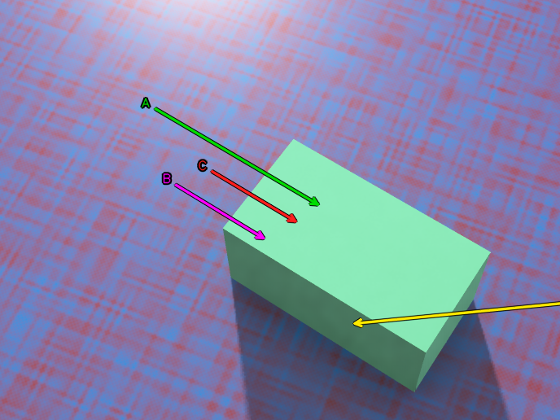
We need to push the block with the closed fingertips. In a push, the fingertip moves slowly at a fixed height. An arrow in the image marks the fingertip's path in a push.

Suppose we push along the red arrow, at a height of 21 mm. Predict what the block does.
It slides along with almost no turn.
